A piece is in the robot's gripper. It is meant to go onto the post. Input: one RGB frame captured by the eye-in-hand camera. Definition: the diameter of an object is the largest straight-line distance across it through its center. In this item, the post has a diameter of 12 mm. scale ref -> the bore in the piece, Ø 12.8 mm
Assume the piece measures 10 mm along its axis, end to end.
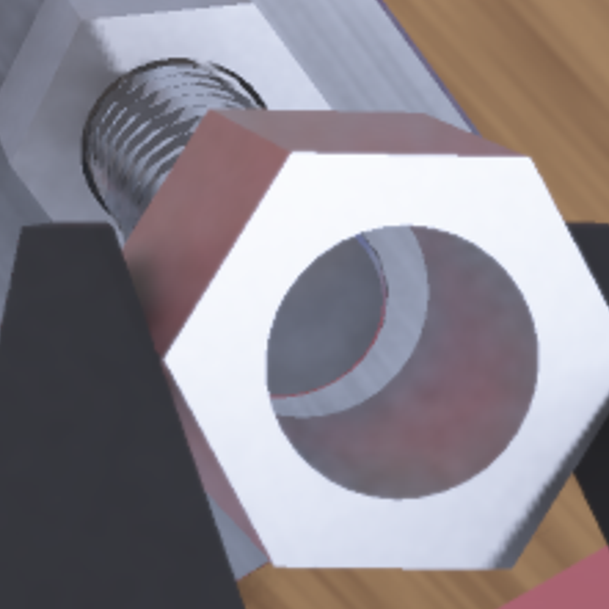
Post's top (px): (280, 303)
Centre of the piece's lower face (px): (306, 294)
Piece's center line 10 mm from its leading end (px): (400, 361)
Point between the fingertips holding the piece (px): (305, 261)
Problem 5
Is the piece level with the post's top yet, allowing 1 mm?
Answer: No
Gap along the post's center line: 5.7 mm
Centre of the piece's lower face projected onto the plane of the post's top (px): (273, 247)
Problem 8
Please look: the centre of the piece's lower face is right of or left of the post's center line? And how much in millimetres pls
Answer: Left, 0.6 mm
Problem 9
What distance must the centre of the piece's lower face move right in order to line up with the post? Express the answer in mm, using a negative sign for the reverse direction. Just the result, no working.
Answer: +0.6
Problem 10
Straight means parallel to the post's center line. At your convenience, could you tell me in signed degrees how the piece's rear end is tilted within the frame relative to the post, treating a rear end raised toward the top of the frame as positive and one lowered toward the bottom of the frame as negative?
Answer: +8°
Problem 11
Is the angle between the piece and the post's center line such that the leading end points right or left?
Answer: Left
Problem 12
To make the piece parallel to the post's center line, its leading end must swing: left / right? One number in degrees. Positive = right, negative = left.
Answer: +7
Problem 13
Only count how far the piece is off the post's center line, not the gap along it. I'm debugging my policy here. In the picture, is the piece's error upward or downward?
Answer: Upward
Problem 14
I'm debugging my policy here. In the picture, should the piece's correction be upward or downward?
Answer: Downward
